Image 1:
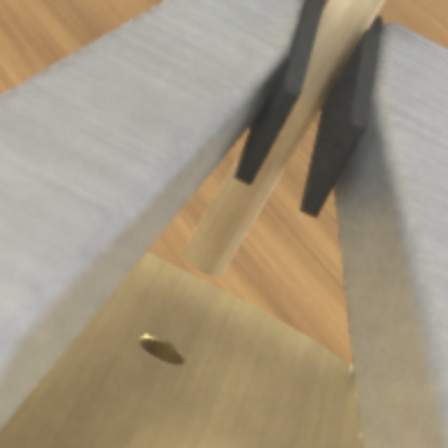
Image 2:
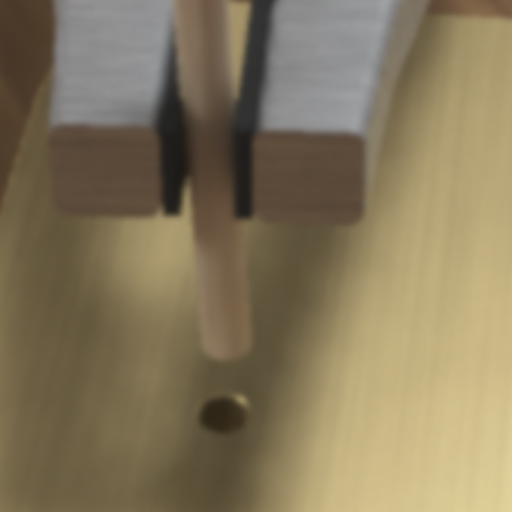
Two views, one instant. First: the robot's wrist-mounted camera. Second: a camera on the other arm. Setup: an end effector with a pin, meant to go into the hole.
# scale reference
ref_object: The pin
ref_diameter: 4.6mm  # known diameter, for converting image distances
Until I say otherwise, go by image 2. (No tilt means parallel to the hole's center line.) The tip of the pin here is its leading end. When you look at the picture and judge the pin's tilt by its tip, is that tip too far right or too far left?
The tip is too far right.
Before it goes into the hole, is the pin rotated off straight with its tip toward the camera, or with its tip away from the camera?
It's rotated with its tip toward the camera.
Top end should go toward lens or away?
toward
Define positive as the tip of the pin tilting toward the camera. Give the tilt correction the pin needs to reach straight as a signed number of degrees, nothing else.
-4
